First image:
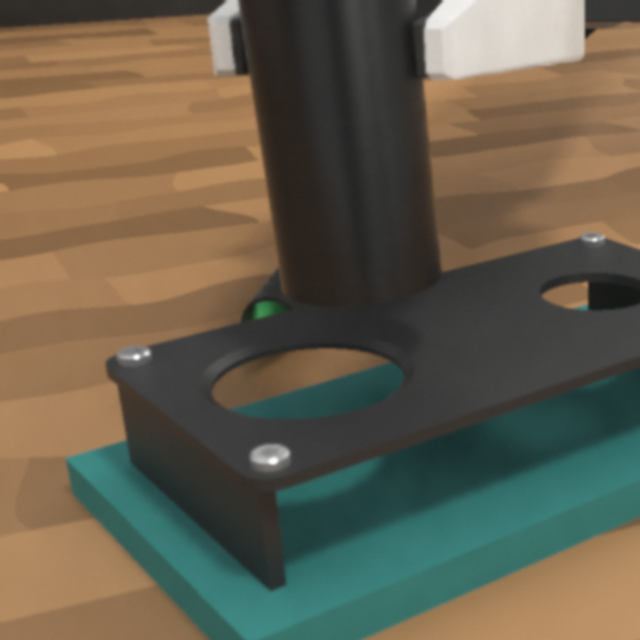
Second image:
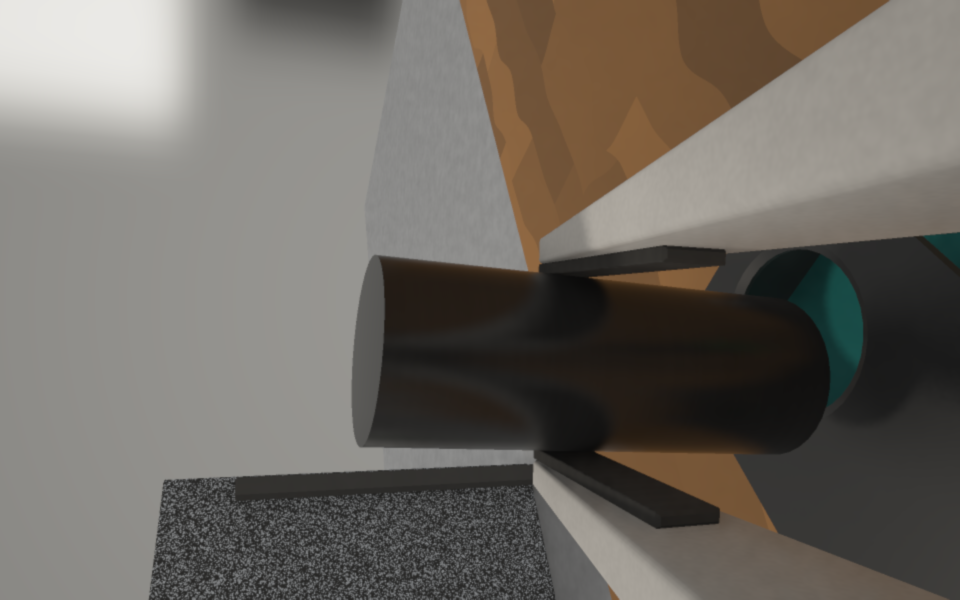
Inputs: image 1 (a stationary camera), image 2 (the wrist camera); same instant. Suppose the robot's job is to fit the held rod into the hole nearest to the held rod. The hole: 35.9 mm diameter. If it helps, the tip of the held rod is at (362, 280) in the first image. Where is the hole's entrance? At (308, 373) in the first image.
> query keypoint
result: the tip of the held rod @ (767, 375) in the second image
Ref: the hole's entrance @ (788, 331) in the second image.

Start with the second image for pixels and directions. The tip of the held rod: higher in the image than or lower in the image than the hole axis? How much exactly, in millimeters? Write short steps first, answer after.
Tip at (767, 375), hole at (788, 331)
Gap along the axis ≈ 15.0 mm
Pushed straight in, it lands at (828, 375)
Its miss has a component of 43.4 px down in the image
Scale that way ≈ 4.79 px/mm
Offset = 43.4 / 4.79 = 9.1 mm
=> 9.1 mm lower
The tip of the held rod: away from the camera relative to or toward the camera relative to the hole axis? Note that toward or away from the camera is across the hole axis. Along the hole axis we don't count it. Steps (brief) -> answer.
The second image: tip at (767, 375), hole at (788, 331)
The first image: tip at (362, 280), hole at (308, 373)
Let g be the gap along the axis, d the offset away from the second image's camera, and s the offset downward in the second image
s ≈ 9.1 mm
In the second image it looks 3.7 mm out along the axis: 0.74 g + 0.68 d - 0.03 s = 3.7
In the first image it looks 16.7 mm out along the axis: 0.92 g - 0.37 d - 0.11 s = 16.7
Solving: g = 15.0 mm, d = -10.5 mm
=> toward
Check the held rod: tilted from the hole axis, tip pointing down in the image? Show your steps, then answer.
Tip at (767, 375)
50 mm back along its center line: (529, 360)
If it were straight, that would be at (528, 375)
The difference has a component of 15.4 px up in the image
At about 5.85 px/mm, that's 15.4 / 5.85 = 2.6 mm
Its back end leans asin(2.6 / 50) = 3° that way, so its tip points down in the image
=> yes
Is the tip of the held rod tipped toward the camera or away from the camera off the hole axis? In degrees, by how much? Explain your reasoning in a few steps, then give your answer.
Tip at (767, 375)
50 mm back along its center line: (529, 360)
If it were straight, that would be at (528, 375)
The difference has a component of 1.1 px toward the camera
At about 2.19 px/mm, that's 1.1 / 2.19 = 0.5 mm
Its back end leans asin(0.5 / 50) = 1° that way, so its tip points away from the camera
=> 1° away
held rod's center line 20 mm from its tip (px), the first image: (349, 175)
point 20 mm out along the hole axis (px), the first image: (298, 271)
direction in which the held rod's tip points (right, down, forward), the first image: [0.06, 0.91, 0.41]
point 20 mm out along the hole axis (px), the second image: (710, 329)
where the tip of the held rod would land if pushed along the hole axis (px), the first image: (368, 353)
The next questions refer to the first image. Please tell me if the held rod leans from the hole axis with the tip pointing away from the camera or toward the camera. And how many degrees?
1° toward
